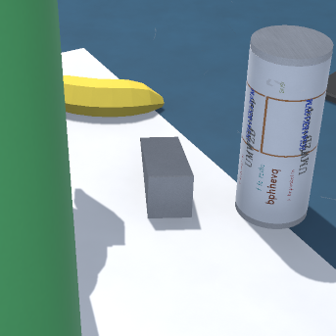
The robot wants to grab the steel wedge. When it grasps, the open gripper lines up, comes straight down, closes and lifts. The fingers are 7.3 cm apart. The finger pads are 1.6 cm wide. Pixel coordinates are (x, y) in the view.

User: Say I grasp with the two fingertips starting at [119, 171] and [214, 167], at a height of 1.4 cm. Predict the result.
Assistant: It's held firmly, and lifts cleanly.
